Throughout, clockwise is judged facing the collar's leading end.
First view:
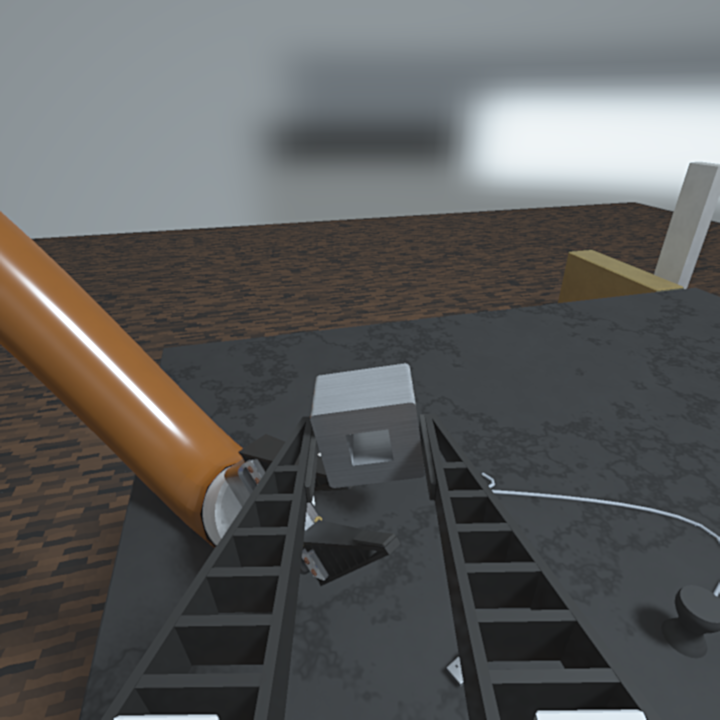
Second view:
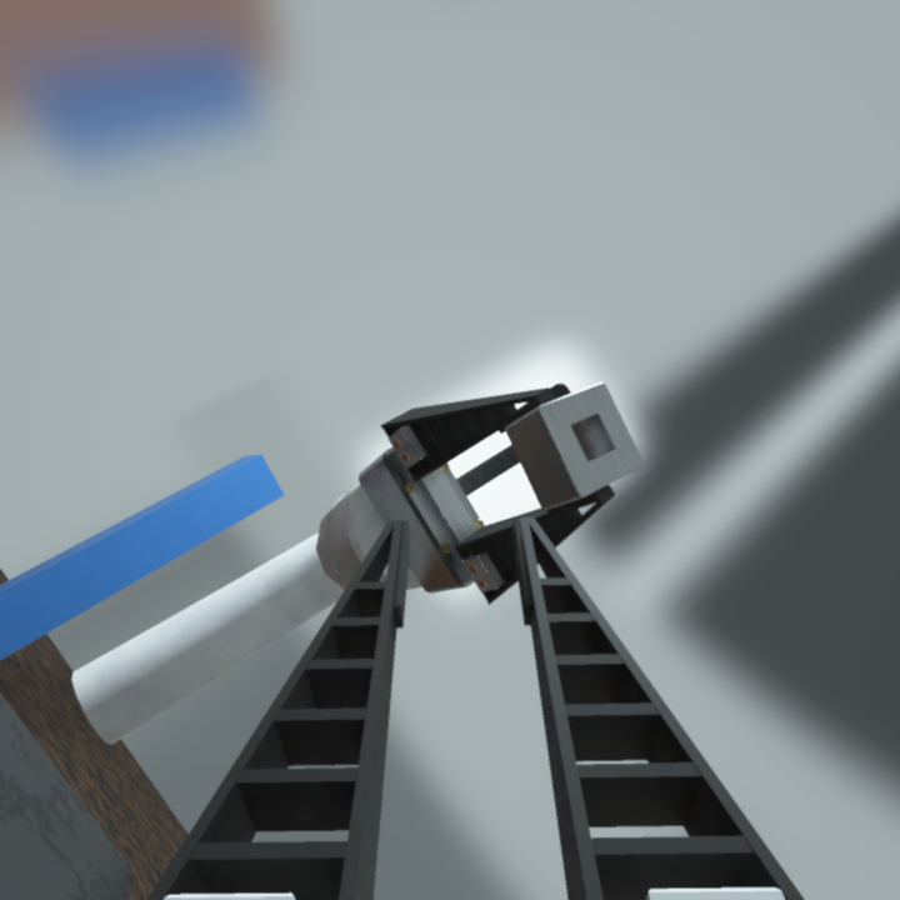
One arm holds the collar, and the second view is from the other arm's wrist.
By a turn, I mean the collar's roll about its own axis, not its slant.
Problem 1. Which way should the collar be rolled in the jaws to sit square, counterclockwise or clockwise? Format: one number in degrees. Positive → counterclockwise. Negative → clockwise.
8
